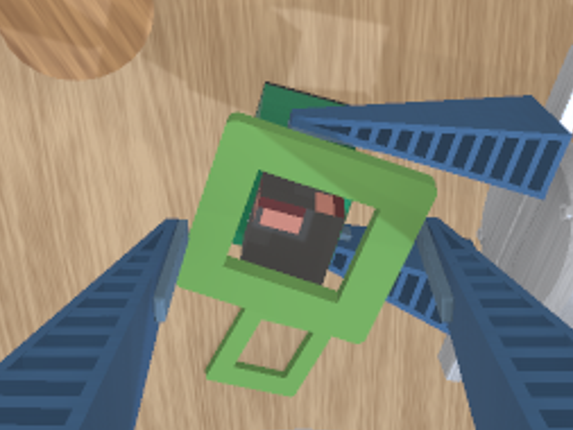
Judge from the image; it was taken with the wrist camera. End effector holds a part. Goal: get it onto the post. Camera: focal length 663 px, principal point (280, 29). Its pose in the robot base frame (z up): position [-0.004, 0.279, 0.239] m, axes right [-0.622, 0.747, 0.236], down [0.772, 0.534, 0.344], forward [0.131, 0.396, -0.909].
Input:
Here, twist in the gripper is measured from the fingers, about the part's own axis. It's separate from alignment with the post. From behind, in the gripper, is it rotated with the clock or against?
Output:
with

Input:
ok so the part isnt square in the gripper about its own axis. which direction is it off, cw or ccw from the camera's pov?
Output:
cw

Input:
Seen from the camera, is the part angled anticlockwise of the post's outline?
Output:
No

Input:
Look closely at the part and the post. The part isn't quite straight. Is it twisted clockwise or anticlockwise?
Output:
clockwise

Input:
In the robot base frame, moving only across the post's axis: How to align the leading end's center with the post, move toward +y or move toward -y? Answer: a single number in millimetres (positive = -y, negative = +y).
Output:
-6

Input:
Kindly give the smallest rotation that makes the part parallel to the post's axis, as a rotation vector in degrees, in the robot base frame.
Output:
[0, -5, -1]

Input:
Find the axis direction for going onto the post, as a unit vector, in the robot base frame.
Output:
[-0.12, 0.25, -0.96]

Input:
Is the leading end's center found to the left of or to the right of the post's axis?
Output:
Right

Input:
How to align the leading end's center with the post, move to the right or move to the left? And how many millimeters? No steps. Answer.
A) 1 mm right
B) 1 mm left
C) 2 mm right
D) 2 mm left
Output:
D

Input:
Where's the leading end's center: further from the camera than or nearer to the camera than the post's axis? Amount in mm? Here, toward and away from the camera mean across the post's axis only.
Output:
Nearer, 13 mm

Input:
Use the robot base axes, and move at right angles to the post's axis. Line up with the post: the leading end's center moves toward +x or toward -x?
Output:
+x

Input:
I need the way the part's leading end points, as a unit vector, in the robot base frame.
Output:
[-0.21, 0.25, -0.95]

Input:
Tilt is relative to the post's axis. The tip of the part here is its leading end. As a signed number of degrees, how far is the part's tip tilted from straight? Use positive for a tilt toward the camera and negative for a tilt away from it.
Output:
+4.4°

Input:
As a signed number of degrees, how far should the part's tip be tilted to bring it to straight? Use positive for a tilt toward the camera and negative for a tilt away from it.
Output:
-4.4°
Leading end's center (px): (300, 227)
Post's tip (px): (291, 244)
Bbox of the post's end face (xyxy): [238, 196, 345, 290]
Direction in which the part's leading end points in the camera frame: [0.09, -0.35, 0.93]
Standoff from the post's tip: 11 mm
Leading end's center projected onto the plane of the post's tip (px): (300, 202)
